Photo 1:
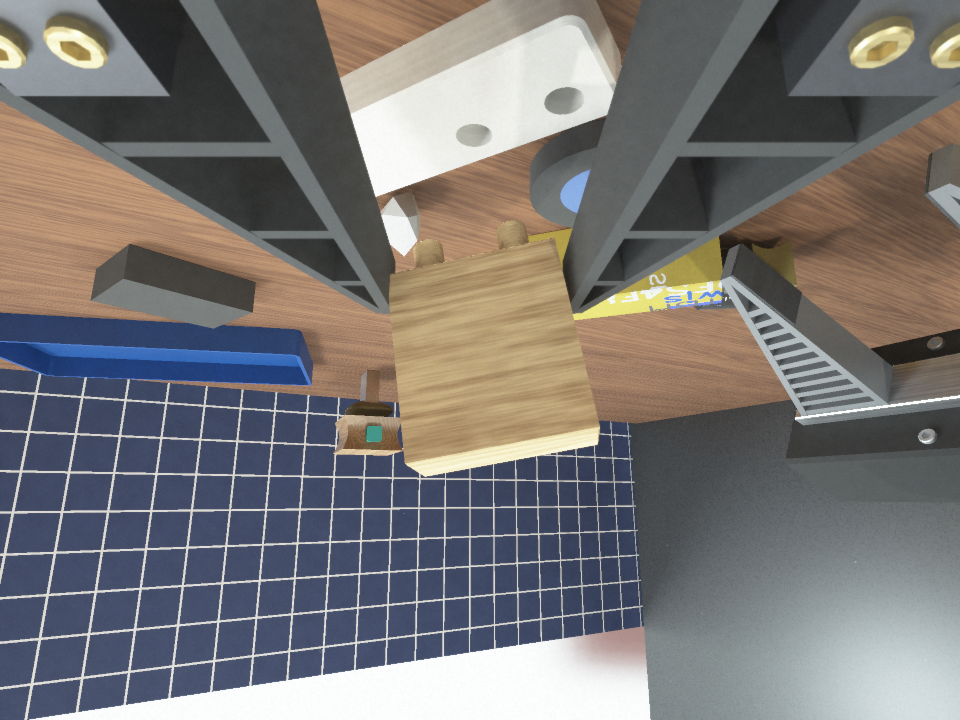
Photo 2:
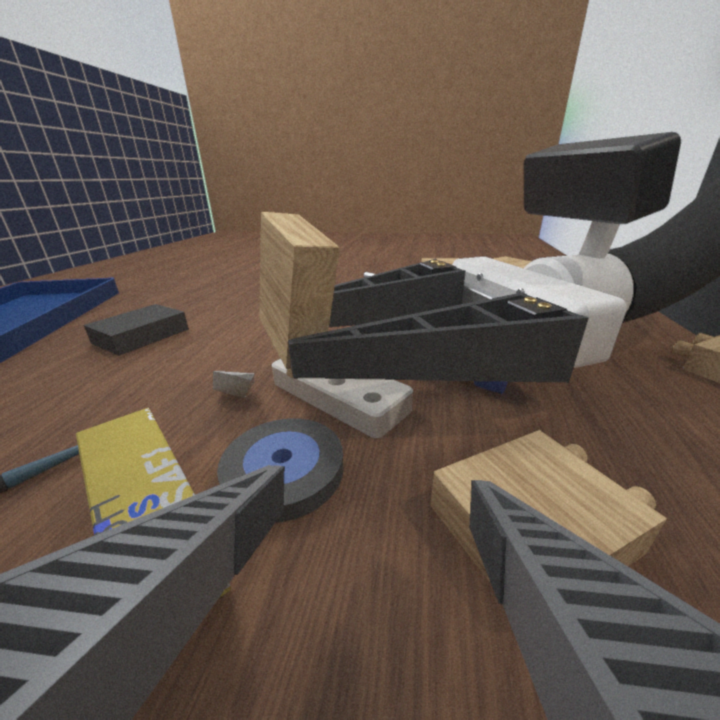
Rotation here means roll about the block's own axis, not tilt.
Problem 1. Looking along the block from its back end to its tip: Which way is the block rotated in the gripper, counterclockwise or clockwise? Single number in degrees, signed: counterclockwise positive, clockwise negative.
10
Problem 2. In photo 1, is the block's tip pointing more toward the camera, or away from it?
Away
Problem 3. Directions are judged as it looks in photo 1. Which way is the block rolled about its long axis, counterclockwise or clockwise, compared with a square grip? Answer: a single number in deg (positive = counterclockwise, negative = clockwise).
10
